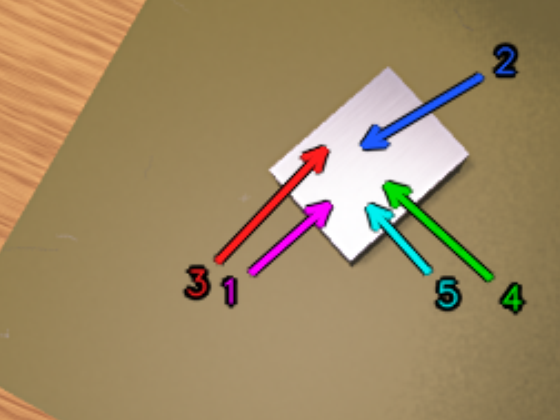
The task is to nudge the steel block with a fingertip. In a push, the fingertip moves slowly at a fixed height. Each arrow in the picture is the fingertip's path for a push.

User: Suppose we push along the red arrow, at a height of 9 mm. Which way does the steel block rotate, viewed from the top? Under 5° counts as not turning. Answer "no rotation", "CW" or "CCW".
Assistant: CW
